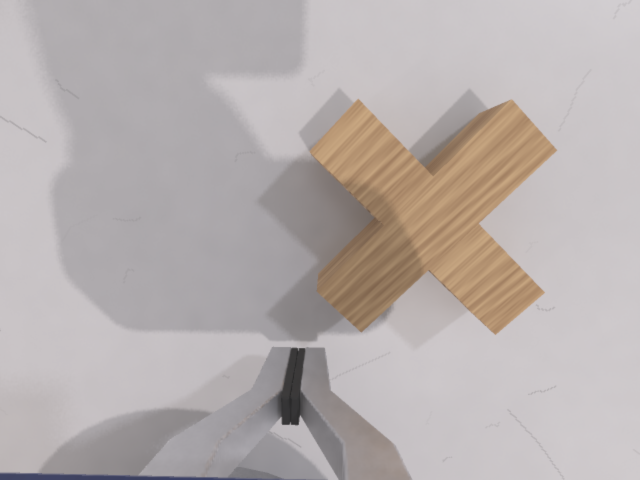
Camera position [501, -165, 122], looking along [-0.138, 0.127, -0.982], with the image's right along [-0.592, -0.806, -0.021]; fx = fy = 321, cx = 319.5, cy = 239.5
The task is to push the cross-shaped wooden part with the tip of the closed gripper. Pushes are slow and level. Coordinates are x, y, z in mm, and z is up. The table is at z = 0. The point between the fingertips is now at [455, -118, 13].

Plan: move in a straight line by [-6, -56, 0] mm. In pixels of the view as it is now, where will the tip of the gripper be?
[435, 285]

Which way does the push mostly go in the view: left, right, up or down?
right

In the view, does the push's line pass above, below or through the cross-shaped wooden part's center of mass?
Below it

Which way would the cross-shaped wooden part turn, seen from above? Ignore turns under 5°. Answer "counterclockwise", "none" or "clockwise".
counterclockwise

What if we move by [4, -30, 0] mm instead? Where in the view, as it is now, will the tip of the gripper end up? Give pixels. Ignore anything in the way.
[360, 305]

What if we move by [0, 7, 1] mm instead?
[284, 369]

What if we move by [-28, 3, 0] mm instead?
[335, 417]
